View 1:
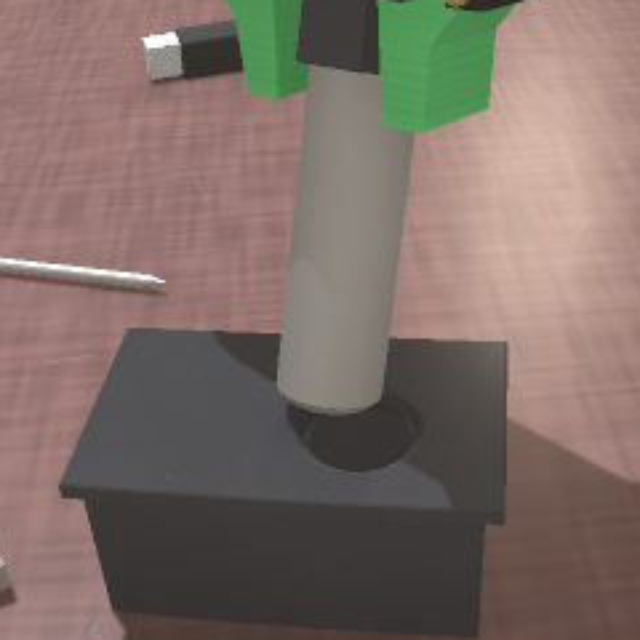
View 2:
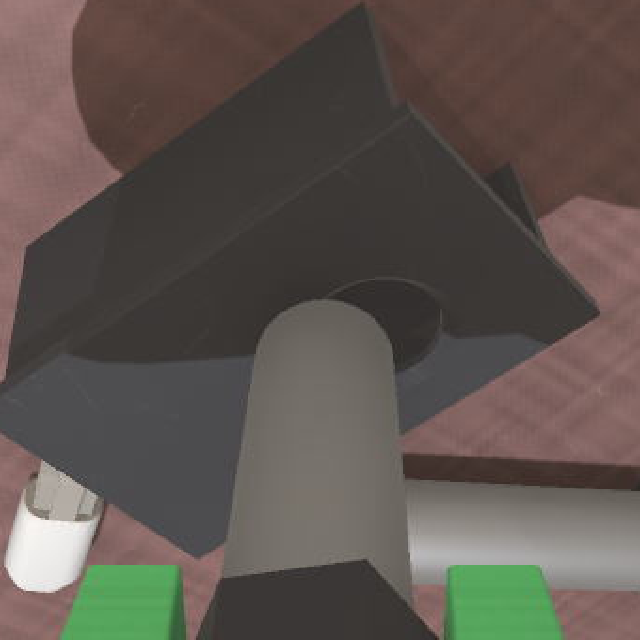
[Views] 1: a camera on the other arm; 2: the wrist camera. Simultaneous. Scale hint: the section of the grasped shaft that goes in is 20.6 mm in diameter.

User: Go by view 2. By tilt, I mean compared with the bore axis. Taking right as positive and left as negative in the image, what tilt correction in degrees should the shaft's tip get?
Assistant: -4°
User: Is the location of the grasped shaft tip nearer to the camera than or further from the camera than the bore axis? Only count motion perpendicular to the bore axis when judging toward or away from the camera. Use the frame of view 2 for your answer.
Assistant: Nearer
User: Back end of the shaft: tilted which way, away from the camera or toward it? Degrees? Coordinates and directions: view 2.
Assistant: Toward the camera, 19°
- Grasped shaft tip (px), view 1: [328, 398]
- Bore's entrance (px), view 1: [359, 428]
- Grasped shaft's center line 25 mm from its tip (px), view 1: [342, 275]
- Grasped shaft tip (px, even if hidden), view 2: [324, 357]
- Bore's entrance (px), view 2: [377, 338]
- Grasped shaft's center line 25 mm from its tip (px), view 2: [321, 448]
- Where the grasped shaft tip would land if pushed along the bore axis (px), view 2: [322, 343]
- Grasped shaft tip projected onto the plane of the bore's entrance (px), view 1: [328, 409]
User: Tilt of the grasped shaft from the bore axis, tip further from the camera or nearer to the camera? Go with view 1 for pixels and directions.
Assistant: Nearer
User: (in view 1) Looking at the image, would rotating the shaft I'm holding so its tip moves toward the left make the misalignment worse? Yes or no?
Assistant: Yes
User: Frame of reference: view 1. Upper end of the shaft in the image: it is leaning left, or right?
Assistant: right
